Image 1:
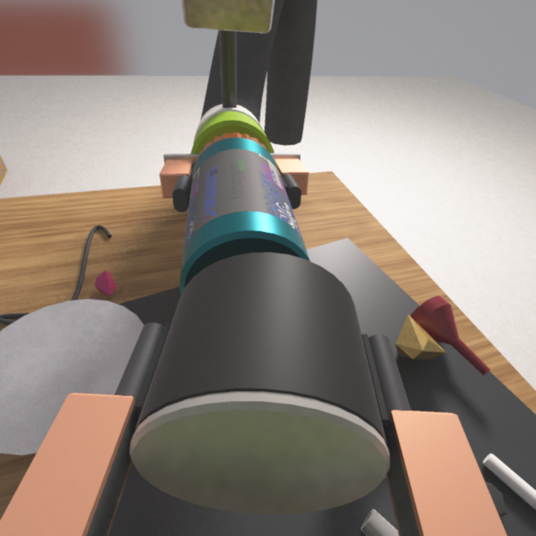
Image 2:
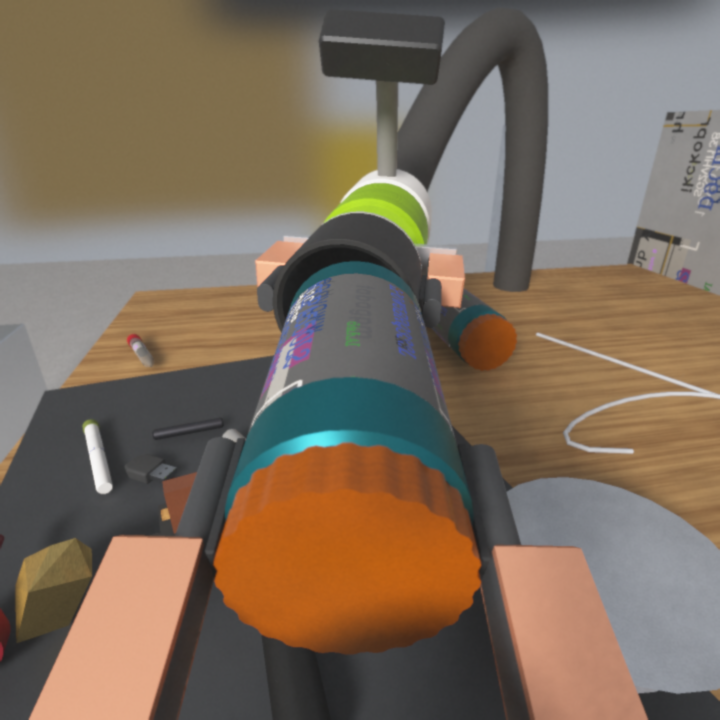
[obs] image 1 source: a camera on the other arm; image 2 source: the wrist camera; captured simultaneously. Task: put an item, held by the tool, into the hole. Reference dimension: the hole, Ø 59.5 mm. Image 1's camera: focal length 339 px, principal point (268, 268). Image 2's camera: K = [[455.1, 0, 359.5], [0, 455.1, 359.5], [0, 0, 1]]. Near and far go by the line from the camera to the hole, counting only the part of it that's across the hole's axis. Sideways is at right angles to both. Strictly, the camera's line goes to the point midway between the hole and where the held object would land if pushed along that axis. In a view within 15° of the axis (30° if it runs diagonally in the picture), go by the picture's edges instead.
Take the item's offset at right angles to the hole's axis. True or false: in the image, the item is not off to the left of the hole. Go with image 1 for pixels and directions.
False
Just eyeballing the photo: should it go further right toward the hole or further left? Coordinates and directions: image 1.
It should go further right.
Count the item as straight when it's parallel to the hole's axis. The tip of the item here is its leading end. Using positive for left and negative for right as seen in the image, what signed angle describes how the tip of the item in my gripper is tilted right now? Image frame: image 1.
-8.9°
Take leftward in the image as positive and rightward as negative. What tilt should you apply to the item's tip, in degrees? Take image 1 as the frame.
8.9°
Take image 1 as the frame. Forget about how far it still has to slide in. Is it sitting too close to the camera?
Yes
